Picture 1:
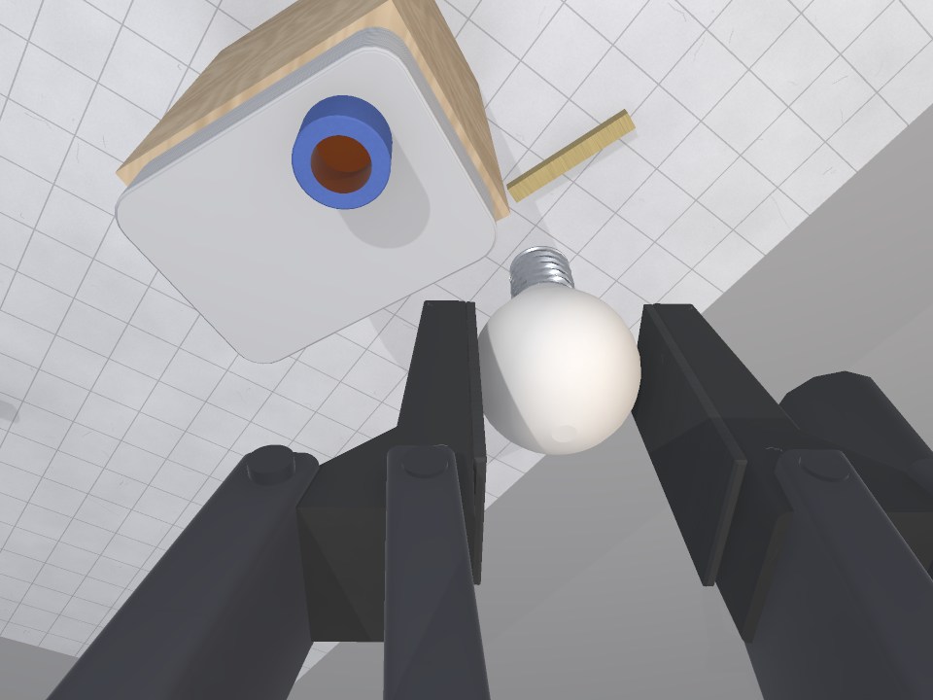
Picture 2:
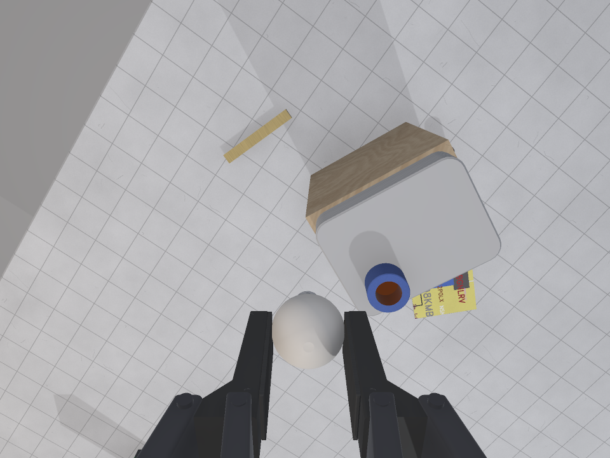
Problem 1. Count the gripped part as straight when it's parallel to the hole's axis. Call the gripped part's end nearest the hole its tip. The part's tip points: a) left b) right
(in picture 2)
a
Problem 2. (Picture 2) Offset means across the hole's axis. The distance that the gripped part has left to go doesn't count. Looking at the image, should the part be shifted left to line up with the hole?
No
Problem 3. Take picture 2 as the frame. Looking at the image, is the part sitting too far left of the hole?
Yes
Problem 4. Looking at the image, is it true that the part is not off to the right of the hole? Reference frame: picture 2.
Yes
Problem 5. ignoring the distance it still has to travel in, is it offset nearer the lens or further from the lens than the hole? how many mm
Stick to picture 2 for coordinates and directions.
nearer the lens, 14.8 mm
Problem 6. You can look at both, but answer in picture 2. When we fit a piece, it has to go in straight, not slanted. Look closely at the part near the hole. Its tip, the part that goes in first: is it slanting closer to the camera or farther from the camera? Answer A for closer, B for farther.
B
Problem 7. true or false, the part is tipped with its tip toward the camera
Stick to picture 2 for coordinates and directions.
false
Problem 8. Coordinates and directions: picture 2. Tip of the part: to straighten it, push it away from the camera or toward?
Toward
